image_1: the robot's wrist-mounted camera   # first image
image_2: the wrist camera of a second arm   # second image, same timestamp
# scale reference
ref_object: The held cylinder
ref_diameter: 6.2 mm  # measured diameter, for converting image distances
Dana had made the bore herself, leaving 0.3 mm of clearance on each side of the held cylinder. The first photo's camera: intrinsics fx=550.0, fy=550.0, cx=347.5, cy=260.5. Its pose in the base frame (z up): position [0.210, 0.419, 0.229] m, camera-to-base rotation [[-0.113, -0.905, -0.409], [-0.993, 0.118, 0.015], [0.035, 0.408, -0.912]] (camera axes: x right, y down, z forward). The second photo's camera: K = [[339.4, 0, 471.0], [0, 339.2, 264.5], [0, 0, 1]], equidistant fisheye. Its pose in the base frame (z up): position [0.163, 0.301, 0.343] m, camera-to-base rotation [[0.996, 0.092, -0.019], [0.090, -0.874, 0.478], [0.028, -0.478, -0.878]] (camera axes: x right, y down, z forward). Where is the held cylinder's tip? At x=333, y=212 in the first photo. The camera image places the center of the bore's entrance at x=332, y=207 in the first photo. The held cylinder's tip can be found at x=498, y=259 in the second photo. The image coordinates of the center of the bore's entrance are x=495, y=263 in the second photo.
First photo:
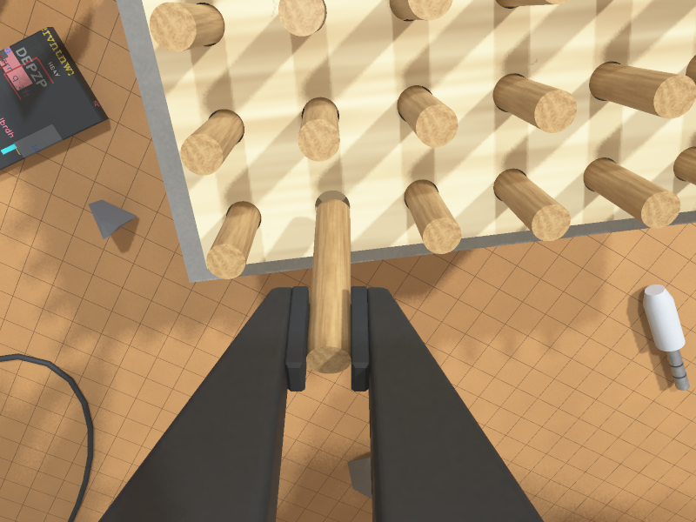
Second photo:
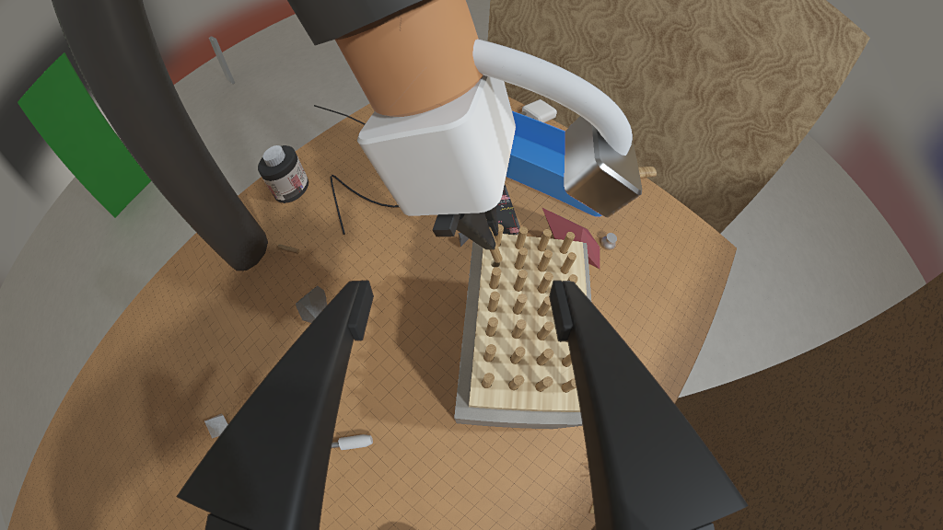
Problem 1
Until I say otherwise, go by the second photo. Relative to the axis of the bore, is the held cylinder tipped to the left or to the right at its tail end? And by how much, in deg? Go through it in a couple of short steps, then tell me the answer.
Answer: Leading end at x=498, y=259
10 mm back along its center line: x=494, y=251
If it were straight, that would be at x=499, y=251
The difference has a component of 4.7 px to the left
At about 1.45 px/mm, that's 4.7 / 1.45 = 3.2 mm
Its tail end leans asin(3.2 / 10) = 19° that way, so its leading end points to the right
Answer: 19° left

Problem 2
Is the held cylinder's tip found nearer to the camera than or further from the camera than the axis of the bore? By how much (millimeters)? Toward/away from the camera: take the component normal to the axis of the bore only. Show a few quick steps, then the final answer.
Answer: The second photo: leading end at x=498, y=259, bore at x=495, y=263
The first photo: leading end at x=333, y=212, bore at x=332, y=207
Let g be the gap along the axis, d the offset away from the second photo's camera, and s the offset to the right in the second photo
s ≈ 1.4 mm
In the second photo it looks 3.5 mm out along the axis: 0.49 g + 0.87 d = 3.5
In the first photo it looks 0.1 mm across the axis (right is positive): -1.0 d + 0.01 s = 0.1
Solving: g = 7.3 mm, d = -0.1 mm
Answer: 0.1 mm nearer

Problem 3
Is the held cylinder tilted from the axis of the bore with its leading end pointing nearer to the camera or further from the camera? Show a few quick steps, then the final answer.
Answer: Leading end at x=498, y=259
10 mm back along its center line: x=494, y=251
If it were straight, that would be at x=499, y=251
The difference has a component of 0.4 px further from the camera
At about 1.24 px/mm, that's 0.4 / 1.24 = 0.3 mm
Its tail end leans asin(0.3 / 10) = 2° that way, so its leading end points nearer to the camera
Answer: Nearer

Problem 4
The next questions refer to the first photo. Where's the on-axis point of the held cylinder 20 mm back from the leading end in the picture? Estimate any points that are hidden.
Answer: x=330, y=292

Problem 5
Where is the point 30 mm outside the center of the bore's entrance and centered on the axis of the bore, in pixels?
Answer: x=334, y=273

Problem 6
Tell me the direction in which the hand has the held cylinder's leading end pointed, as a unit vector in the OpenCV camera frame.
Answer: [0.00, -0.68, 0.73]

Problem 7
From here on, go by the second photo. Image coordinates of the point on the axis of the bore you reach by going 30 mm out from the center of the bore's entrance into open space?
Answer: x=499, y=241

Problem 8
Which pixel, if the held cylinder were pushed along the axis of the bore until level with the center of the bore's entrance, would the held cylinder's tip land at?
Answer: x=497, y=264

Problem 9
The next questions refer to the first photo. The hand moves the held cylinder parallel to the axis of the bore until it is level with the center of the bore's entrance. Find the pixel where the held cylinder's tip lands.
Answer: x=332, y=200
